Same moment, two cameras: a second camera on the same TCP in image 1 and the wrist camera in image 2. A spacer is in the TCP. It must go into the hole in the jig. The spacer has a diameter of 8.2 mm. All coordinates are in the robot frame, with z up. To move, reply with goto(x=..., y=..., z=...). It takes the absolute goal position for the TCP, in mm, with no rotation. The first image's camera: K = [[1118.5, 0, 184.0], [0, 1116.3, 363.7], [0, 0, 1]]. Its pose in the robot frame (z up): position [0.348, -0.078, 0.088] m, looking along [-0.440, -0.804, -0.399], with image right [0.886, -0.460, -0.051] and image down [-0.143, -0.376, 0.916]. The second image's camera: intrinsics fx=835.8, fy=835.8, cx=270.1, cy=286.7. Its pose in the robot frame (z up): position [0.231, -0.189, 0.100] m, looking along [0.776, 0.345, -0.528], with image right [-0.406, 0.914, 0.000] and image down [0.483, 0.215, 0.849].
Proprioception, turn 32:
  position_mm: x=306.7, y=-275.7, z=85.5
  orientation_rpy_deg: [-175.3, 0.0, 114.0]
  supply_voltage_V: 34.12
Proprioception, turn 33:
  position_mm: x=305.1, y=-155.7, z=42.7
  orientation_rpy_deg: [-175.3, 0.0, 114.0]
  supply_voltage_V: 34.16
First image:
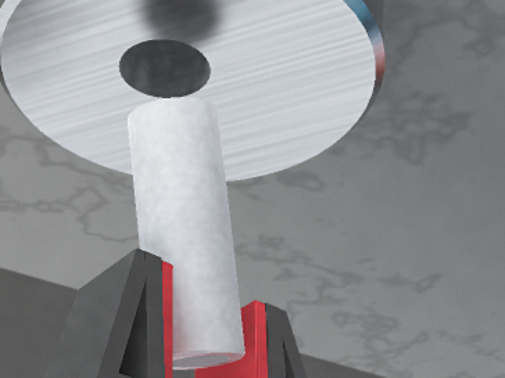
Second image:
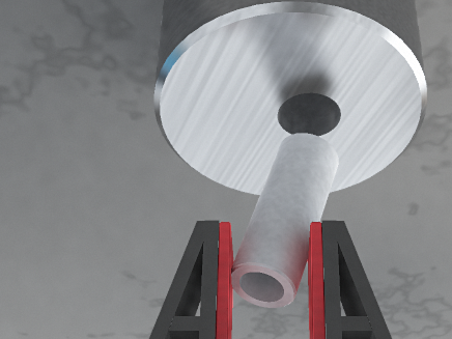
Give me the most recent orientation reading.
[-175.3, 0.0, 114.0]
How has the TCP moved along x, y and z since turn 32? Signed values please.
x=-1.6, y=120.0, z=-42.8
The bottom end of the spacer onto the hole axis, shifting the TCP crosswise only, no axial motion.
goto(x=303.7, y=-156.1, z=42.7)
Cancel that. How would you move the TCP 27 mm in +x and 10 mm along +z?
goto(x=332.1, y=-155.7, z=52.7)
